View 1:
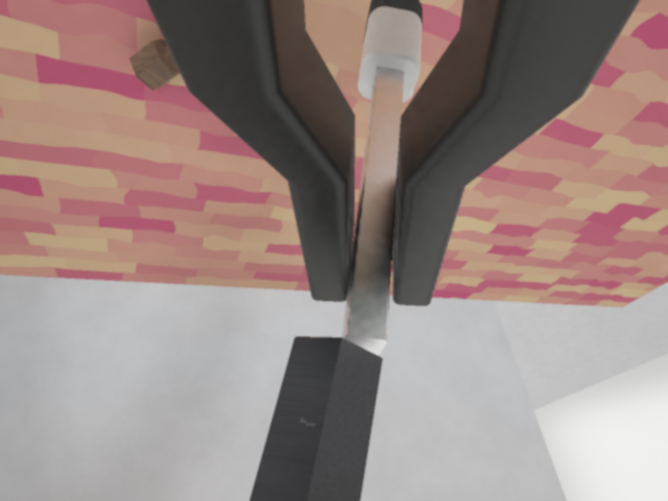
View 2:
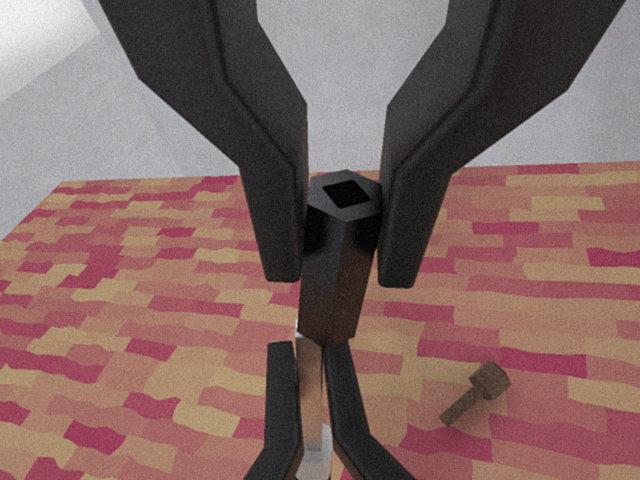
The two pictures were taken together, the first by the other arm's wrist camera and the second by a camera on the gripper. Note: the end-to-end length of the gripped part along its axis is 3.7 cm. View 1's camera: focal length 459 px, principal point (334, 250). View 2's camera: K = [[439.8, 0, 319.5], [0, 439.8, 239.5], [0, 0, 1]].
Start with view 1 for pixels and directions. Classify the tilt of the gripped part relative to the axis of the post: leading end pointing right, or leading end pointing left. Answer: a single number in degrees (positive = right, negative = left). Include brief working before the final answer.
Leading end at (336, 354)
10 mm back along its center line: (321, 421)
If it were straight, that would be at (327, 422)
The difference has a component of 6.1 px left
At about 7.14 px/mm, that's 6.1 / 7.14 = 0.9 mm
Its back end leans asin(0.9 / 10) = 5° that way, so its leading end points right
Final answer: 5
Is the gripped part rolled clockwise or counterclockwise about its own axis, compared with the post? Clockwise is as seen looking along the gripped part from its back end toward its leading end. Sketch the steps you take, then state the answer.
Across its leading end, its midline runs from (295, 353) to (380, 356)
Matched to the post, that would run from (290, 343) to (381, 366)
So it's rolled about 31° counterclockwise
Final answer: counterclockwise
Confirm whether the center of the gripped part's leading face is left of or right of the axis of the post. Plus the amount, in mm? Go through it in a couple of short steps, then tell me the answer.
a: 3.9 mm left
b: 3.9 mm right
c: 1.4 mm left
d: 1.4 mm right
Leading end at (336, 354), post at (362, 345)
Gap along the axis ≈ 2.2 mm
Pushed straight on, it lands at (337, 340)
Its miss has a component of 25.5 px left
Scale that way ≈ 6.48 px/mm
Offset = 25.5 / 6.48 = 3.9 mm
Final answer: a
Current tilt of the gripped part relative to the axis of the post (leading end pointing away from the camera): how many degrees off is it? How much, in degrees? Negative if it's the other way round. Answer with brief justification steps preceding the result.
Leading end at (336, 354)
10 mm back along its center line: (321, 421)
If it were straight, that would be at (327, 422)
The difference has a component of 0.1 px toward the camera
At about 1.65 px/mm, that's 0.1 / 1.65 = 0.1 mm
Its back end leans asin(0.1 / 10) = 1° that way, so its leading end points away from the camera
Final answer: 1
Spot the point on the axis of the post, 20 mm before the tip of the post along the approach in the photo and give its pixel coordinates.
(349, 488)
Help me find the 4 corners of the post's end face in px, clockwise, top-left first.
(345, 333), (387, 340), (378, 355), (340, 348)
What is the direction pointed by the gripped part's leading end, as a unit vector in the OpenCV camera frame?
[0.21, -0.82, 0.54]
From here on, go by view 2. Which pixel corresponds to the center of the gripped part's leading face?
(326, 321)
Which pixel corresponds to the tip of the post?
(309, 326)
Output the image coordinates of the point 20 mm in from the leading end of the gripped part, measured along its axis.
(335, 261)
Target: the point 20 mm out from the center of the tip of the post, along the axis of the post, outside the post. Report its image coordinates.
(307, 268)
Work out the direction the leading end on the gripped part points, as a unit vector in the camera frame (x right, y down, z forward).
[-0.09, 0.72, 0.68]
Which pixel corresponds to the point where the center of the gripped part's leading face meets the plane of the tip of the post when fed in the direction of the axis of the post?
(326, 327)
